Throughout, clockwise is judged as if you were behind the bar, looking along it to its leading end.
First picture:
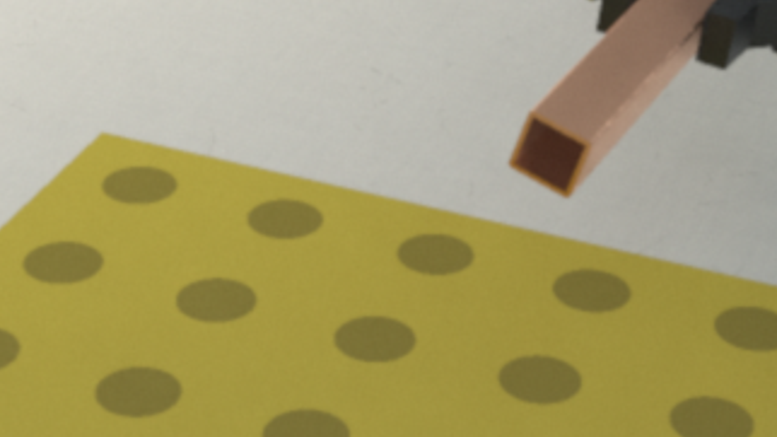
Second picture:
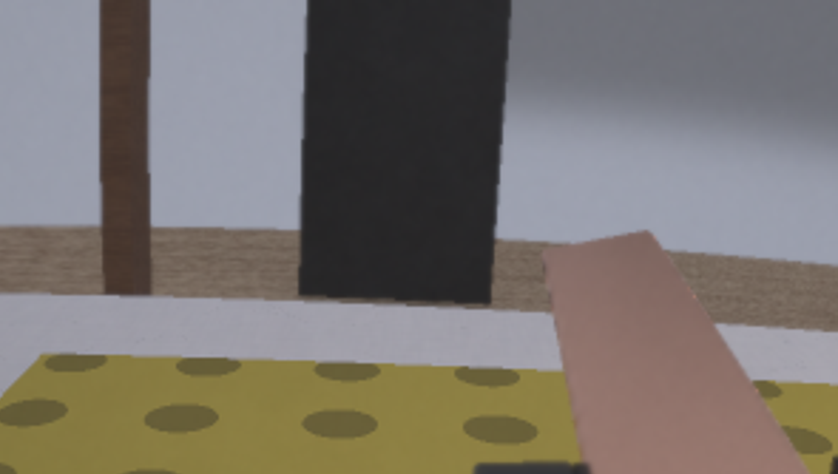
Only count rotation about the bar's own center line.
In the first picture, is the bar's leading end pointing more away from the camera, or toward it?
toward
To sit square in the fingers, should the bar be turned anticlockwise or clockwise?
clockwise
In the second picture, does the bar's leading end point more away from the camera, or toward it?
away
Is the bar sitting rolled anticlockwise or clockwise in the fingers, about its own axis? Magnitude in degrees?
anticlockwise, 11°
